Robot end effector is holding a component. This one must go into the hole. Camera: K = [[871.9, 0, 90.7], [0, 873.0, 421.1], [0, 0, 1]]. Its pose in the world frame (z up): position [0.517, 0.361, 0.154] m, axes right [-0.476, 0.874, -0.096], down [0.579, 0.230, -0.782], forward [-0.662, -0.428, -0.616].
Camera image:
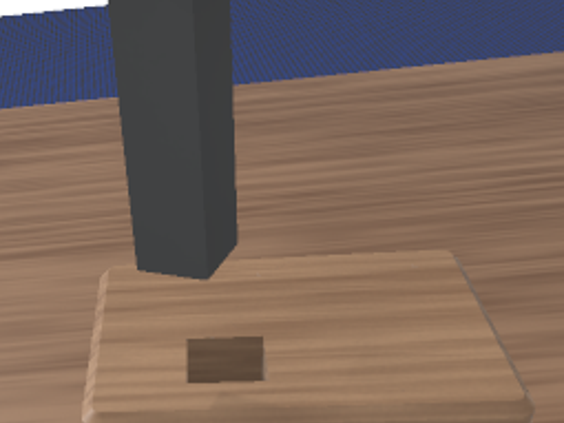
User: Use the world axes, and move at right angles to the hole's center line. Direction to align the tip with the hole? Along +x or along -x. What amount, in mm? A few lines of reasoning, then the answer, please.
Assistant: Move right ≈ 5.2 mm, along [-0.39, 0.92, 0.00]
Move to the far side ≈ 0.9 mm, along [-0.92, -0.39, 0.00]
x: 5.2 × -0.39 + 0.9 × -0.92 = -2.9 mm
Final answer: 2.9 mm -x
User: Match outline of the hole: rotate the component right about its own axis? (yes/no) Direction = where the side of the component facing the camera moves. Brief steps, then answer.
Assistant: Across its tip, its midline runs from (153, 253) to (223, 263)
Matched to the hole, that would run from (150, 261) to (226, 255)
So it's rolled about 25° left
Final answer: Yes
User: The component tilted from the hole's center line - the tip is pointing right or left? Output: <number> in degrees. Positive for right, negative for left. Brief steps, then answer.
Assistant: Tip at (187, 258)
30 mm back along its center line: (171, 27)
If it were straight, that would be at (180, 26)
The difference has a component of 9.2 px left
At about 8.65 px/mm, that's 9.2 / 8.65 = 1.1 mm
Its back end leans asin(1.1 / 30) = 2° that way, so its tip points right
Final answer: 2
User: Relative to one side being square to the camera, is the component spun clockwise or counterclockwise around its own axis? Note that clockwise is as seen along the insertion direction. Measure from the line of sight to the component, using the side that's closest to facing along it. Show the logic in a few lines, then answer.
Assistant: Across its tip, its midline runs from (153, 253) to (223, 263)
Square to the camera, that would run from (150, 261) to (226, 254)
So it's rolled about 26° clockwise
Final answer: Clockwise
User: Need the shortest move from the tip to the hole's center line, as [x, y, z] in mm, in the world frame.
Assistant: [-2.8, 4.5, 0.0]
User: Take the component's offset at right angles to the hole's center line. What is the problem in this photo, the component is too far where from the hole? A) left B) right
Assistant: A
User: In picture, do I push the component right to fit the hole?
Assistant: Yes
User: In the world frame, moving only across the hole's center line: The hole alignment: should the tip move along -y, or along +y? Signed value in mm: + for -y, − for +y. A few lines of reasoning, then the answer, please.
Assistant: Move right ≈ 5.2 mm, along [-0.39, 0.92, 0.00]
Move to the far side ≈ 0.9 mm, along [-0.92, -0.39, 0.00]
y: 5.2 × 0.92 + 0.9 × -0.39 = 4.4 mm
Final answer: -4.4
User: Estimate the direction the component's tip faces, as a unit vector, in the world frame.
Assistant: [-0.01, 0.03, -1.00]
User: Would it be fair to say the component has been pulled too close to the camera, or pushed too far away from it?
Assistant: pulled
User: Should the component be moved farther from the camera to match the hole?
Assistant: Yes
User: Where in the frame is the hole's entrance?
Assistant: (226, 359)
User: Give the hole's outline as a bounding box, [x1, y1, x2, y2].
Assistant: [186, 336, 269, 383]
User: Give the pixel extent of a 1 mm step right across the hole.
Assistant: 6.8
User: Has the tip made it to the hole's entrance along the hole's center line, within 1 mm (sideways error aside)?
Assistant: No
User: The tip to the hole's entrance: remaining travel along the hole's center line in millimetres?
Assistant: 17.5 mm
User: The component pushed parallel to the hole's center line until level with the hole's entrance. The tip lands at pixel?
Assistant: (191, 363)
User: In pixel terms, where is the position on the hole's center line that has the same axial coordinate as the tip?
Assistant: (226, 253)
